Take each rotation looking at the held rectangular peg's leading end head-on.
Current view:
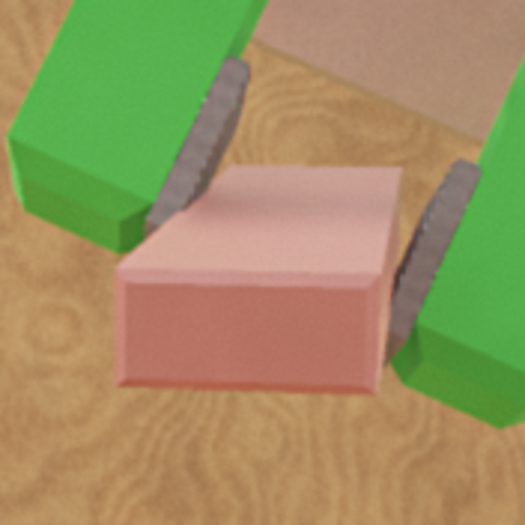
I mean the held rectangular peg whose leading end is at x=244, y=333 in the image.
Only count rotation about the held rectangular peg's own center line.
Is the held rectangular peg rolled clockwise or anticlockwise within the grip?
anticlockwise
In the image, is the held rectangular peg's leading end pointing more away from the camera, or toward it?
toward
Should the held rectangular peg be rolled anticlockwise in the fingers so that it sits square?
no
